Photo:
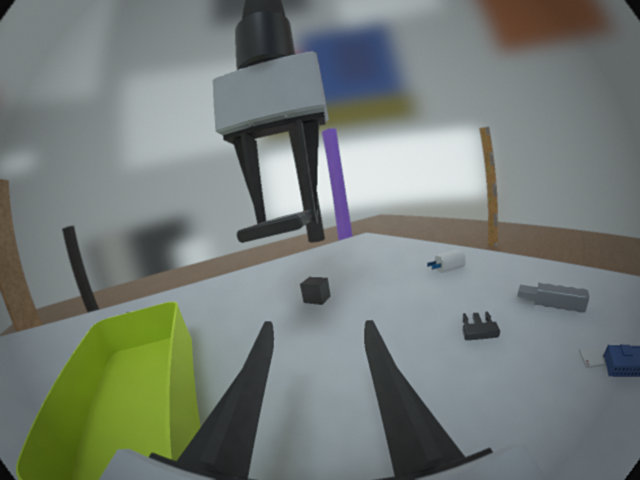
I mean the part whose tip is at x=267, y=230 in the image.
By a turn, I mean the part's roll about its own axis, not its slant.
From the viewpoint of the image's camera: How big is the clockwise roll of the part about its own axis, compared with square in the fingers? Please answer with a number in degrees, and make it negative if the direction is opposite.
-5
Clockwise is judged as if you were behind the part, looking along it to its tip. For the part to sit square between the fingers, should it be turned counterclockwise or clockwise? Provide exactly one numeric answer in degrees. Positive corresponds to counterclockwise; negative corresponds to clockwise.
+5
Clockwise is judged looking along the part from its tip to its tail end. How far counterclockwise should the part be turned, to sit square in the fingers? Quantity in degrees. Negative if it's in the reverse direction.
-5
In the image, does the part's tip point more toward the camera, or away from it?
toward
